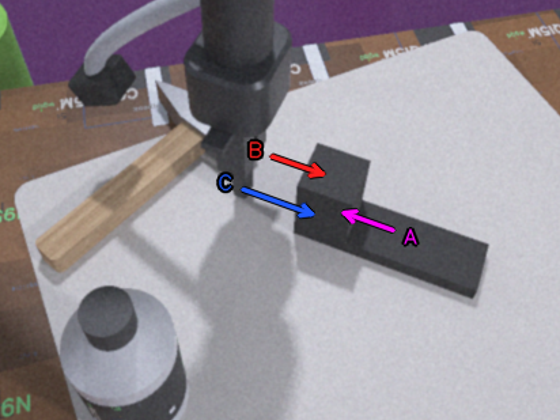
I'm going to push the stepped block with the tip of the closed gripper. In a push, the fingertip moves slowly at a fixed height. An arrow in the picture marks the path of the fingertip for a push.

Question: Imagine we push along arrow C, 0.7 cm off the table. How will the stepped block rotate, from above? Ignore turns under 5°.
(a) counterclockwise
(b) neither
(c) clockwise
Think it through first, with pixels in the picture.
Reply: The push goes from [243, 189] to [311, 214].
In the picture, it goes mostly right.
The center of mass is at [359, 215]. Projected to the push's height, it's at [357, 226].
The push's line passes through the center of mass.
Pushing right, through the center of mass, slides it with almost no turn.
Answer: b
